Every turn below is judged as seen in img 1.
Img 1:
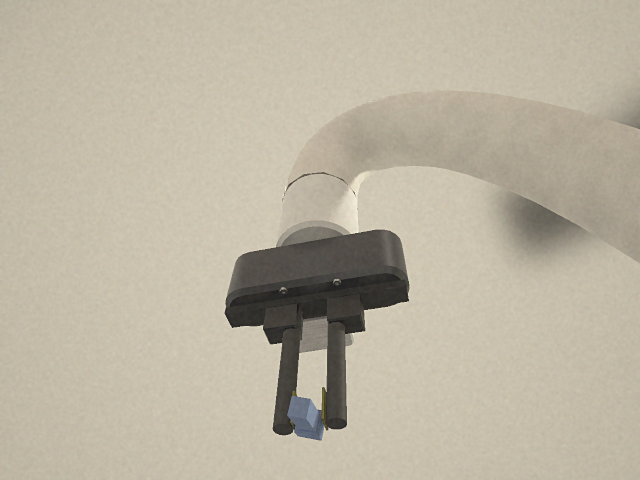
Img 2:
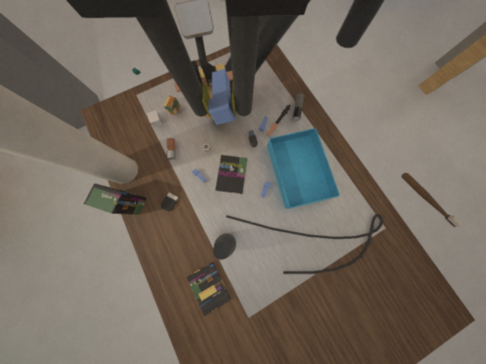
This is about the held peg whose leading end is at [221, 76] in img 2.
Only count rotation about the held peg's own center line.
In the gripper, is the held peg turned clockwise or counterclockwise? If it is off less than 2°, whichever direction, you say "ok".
Clockwise
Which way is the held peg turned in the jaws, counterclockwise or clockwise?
Clockwise
